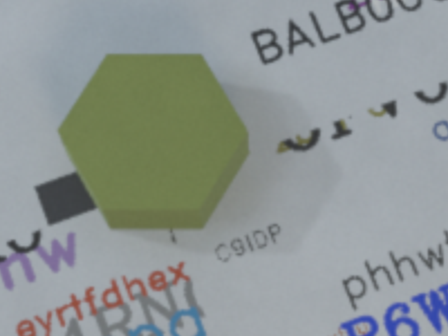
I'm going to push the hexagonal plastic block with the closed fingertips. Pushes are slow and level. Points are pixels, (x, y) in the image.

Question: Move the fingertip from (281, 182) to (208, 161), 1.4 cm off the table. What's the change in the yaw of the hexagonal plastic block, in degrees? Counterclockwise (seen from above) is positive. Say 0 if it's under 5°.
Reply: 0
